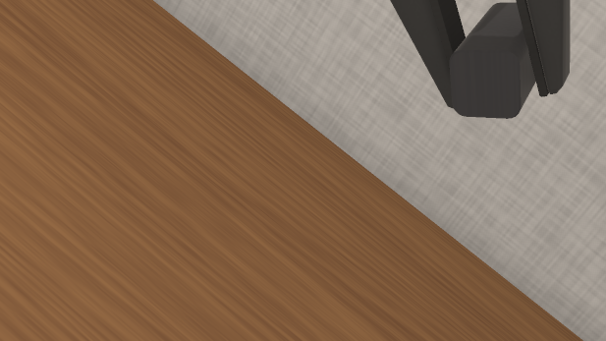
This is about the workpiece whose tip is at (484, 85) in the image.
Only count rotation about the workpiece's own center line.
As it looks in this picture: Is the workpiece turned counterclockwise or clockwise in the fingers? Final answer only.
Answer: clockwise

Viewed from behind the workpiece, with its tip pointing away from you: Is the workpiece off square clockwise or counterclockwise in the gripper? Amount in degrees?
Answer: counterclockwise, 12.6°

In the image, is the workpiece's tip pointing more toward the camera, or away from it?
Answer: toward

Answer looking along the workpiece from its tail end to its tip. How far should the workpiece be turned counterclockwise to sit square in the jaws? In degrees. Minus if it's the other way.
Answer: -12.6

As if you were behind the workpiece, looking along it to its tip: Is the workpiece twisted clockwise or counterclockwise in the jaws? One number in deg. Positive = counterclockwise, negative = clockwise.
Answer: 12.6
